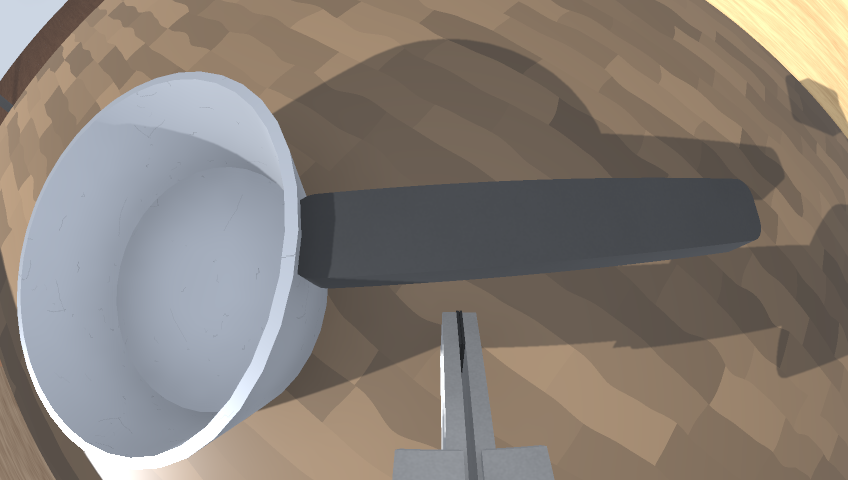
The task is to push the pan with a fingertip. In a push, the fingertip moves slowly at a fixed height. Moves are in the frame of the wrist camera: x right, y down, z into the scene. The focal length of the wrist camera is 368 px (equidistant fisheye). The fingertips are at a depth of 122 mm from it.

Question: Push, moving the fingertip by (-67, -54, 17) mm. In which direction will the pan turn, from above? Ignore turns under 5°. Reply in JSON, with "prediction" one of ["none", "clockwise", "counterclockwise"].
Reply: {"prediction": "counterclockwise"}
